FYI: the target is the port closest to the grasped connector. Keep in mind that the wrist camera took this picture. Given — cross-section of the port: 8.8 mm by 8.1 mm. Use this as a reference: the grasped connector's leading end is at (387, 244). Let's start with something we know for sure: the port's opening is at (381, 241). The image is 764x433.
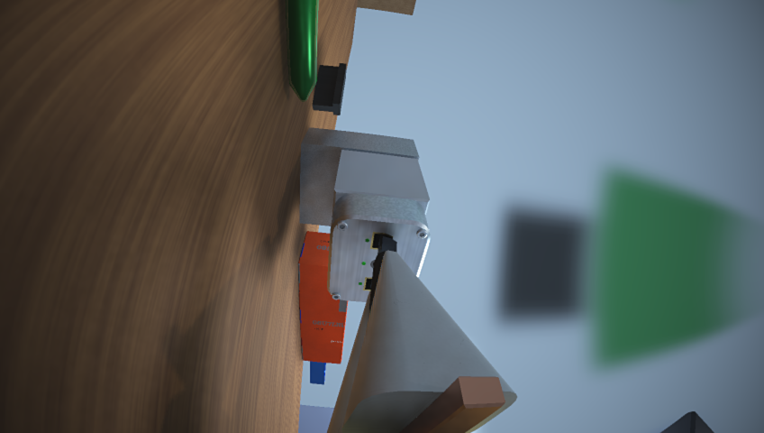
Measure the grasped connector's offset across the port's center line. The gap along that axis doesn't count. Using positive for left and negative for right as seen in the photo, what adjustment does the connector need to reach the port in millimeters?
+3 mm

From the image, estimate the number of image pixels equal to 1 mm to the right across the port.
2.1

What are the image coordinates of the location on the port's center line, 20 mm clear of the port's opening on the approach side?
(383, 271)

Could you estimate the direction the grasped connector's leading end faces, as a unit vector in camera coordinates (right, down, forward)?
[0.05, -0.58, 0.81]

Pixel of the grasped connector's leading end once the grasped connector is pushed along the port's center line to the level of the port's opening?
(387, 241)
